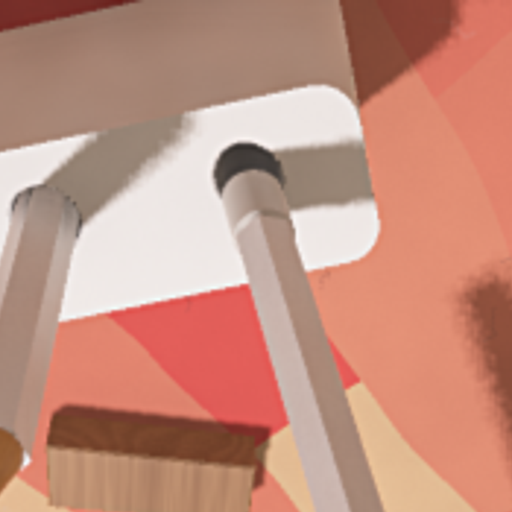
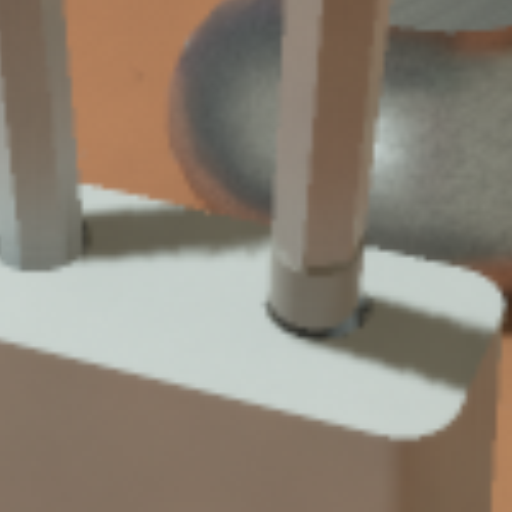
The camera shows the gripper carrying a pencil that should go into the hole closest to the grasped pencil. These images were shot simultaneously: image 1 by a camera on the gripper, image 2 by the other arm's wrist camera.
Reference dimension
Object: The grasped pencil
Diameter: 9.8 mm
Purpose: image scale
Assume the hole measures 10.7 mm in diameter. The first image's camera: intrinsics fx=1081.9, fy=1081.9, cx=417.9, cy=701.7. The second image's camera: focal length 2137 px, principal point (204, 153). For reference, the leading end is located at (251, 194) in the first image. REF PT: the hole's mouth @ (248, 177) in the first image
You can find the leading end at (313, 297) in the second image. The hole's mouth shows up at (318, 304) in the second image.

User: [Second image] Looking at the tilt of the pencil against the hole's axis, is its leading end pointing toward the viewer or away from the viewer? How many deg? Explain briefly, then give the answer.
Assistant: If it were straight, the pencil would be seen about 50° from end-on
It's seen about 36° from end-on
Its rear end leans 50 - 36 = 14° toward the viewer, so its leading end points away from the viewer
So: away, 14°
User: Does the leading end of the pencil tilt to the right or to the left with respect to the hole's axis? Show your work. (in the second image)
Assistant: Leading end at (313, 297)
30 mm back along its center line: (328, 114)
If it were straight, that would be at (312, 62)
The difference has a component of 16.0 px to the right
At about 10.35 px/mm, that's 16.0 / 10.35 = 1.5 mm
Its rear end leans asin(1.5 / 30) = 3° that way, so its leading end points to the left
So: left
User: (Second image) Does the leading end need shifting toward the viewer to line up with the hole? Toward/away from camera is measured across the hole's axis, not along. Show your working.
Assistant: The second image: leading end at (313, 297), hole at (318, 304)
The first image: leading end at (251, 194), hole at (248, 177)
Let g be the gap along the axis, d the offset away from the second image's camera, and s the offset to the right in the second image
s ≈ -0.5 mm
In the second image it looks 0.7 mm out along the axis: 0.76 g + 0.64 d = 0.7
In the first image it looks 2.4 mm out along the axis: 0.4 g - 0.75 d - 0.53 s = 2.4
Solving: g = 2.3 mm, d = -1.6 mm
So: no
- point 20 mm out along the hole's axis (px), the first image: (248, 239)
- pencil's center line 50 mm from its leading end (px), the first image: (322, 425)
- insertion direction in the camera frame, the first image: [-0.10, -0.76, 0.64]
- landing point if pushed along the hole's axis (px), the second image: (313, 313)
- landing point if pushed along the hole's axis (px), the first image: (251, 188)
